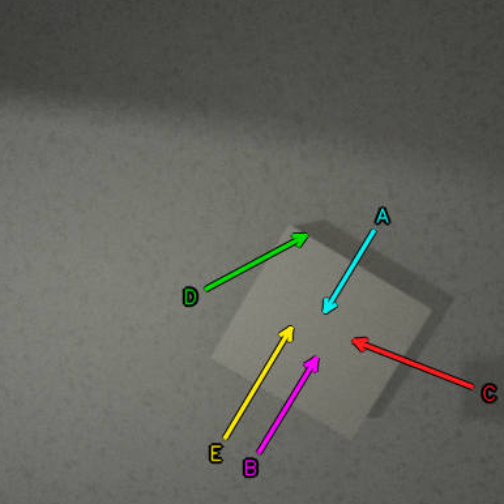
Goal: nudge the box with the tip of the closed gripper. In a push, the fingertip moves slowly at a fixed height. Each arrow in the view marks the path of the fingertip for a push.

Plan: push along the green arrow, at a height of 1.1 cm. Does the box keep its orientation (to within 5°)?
No.
